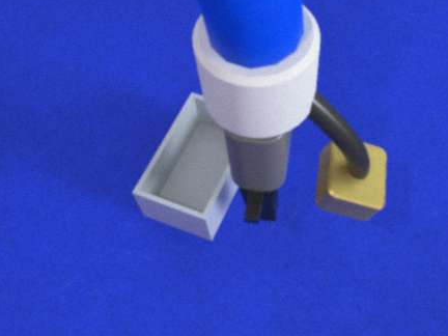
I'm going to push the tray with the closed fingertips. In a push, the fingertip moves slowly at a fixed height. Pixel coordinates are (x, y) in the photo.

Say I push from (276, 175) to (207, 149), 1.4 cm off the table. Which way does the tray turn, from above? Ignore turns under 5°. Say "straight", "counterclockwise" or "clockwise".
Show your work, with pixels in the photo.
In the photo, it goes mostly left.
The center of mass is at (202, 167).
The push's line passes above the center of mass.
Pushing left, above the center of mass, turns it counterclockwise.
Answer: counterclockwise
